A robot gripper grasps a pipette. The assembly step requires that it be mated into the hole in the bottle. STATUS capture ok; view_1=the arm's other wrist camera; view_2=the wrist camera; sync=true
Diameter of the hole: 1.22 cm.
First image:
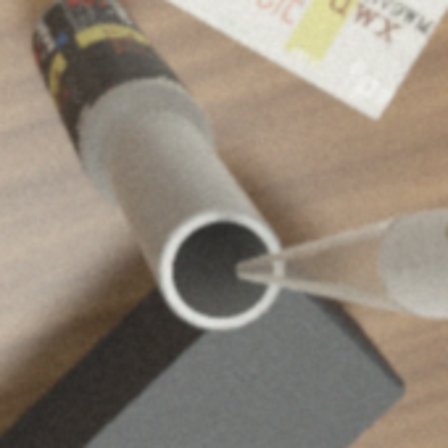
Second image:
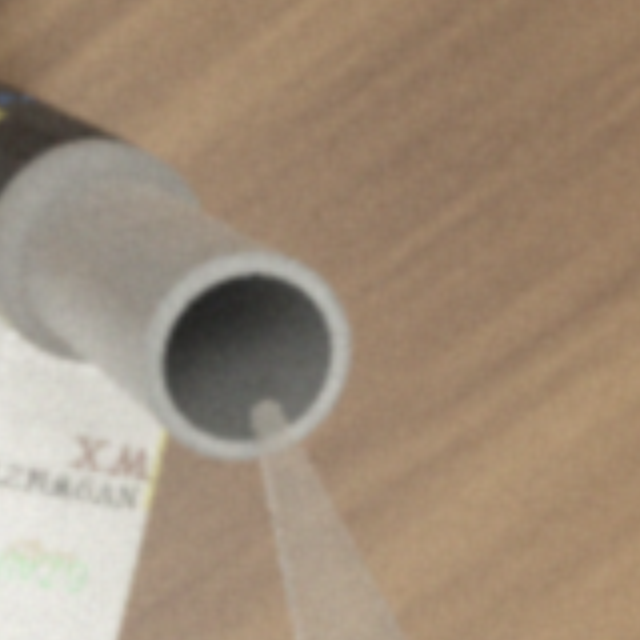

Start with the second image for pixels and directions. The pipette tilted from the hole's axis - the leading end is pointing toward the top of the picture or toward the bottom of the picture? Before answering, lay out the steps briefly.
Leading end at (265,411)
20 mm back along its center line: (325,575)
If it were straight, that would be at (345,471)
The difference has a component of 109.3 px toward the bottom of the picture
At about 15.44 px/mm, that's 109.3 / 15.44 = 7.1 mm
Its tail end leans asin(7.1 / 20) = 21° that way, so its leading end points toward the top of the picture
So: up
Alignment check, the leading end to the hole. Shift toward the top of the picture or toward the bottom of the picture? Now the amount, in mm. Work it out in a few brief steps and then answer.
Leading end at (265,411), hole at (247,358)
Gap along the axis ≈ 7.0 mm
Pushed straight in, it lands at (241,393)
Its miss has a component of 35.4 px toward the bottom of the picture
Scale that way ≈ 13.9 px/mm
Offset = 35.4 / 13.9 = 2.5 mm
So: up, 2.5 mm
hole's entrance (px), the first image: (222,270)
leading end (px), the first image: (243,270)
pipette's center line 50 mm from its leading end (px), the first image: (435,263)
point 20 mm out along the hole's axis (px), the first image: (258,330)
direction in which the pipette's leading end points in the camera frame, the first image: [-0.16, 0.19, 0.97]
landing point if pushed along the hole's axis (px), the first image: (231,251)
